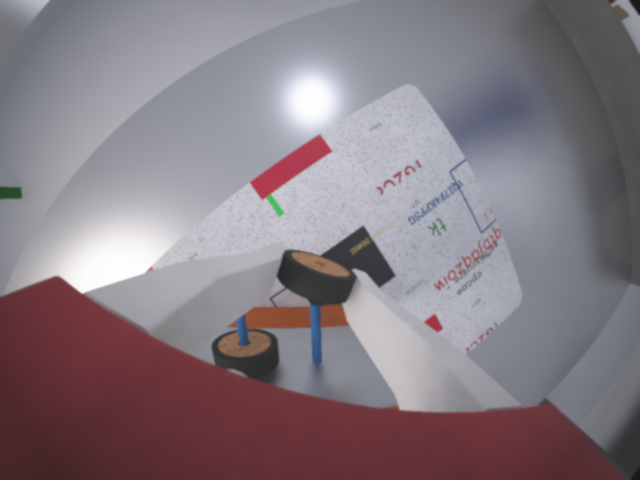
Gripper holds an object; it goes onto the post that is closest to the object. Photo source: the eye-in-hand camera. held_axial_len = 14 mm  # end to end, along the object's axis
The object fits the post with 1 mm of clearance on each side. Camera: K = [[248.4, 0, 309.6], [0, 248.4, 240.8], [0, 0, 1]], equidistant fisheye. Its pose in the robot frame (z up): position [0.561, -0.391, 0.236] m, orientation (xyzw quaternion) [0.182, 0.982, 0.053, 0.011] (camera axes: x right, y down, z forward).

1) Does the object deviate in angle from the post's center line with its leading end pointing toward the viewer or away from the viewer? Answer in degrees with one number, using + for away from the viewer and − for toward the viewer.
3
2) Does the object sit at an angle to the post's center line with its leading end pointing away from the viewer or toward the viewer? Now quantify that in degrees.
3 degrees away
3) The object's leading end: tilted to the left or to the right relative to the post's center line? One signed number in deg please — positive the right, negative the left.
-21
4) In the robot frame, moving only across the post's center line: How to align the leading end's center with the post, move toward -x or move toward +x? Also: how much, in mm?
1.2 mm -x
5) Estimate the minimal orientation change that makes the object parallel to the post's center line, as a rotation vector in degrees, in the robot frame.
[3, -1, 21]
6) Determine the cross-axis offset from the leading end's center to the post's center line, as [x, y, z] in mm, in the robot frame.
[-1.2, 0.4, -0.2]
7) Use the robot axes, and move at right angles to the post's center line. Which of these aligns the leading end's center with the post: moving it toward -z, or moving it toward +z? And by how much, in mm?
0.2 mm -z
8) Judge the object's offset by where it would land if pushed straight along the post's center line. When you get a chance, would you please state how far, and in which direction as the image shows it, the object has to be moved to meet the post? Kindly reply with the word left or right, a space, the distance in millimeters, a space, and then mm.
right 1.2 mm
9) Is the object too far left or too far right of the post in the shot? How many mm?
Left, 1.2 mm
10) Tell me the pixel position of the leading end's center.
(312, 286)
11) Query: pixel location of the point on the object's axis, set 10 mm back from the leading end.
(318, 270)
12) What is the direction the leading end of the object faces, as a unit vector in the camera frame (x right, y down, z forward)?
[-0.32, 0.93, 0.15]
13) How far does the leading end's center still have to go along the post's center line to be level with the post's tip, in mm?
9.9 mm
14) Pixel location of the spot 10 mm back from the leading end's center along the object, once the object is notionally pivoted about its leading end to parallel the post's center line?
(311, 269)
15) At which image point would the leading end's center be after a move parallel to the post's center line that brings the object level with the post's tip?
(313, 303)
